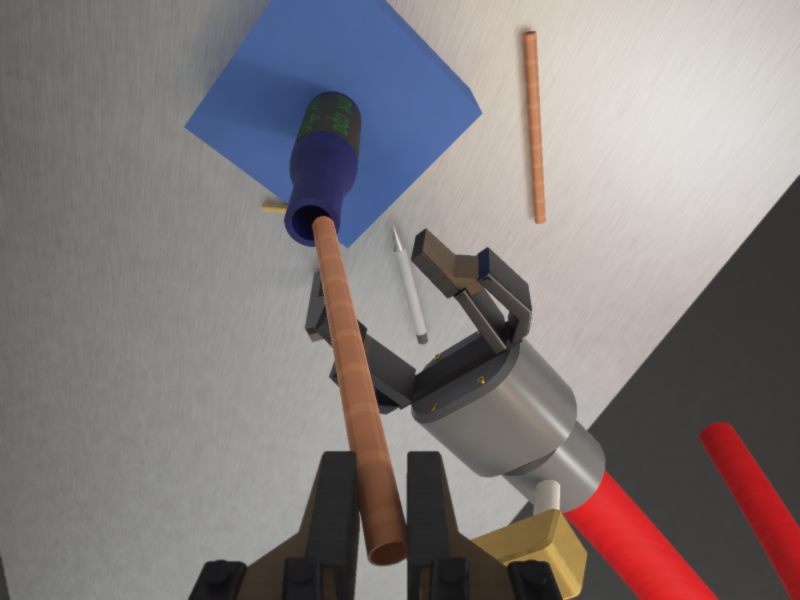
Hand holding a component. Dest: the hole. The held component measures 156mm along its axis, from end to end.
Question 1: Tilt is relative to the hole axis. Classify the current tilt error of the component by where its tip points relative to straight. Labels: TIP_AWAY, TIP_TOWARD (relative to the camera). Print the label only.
TIP_AWAY

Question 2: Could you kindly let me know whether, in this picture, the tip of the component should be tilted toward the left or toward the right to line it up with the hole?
The tip should be tilted toward the right.

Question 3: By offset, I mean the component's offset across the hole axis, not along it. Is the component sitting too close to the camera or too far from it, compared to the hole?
Too close

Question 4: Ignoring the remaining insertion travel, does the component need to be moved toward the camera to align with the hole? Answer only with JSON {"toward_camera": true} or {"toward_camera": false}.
{"toward_camera": false}

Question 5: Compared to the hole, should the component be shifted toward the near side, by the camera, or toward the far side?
Toward the far side, 1 mm.

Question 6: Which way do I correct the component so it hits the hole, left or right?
left
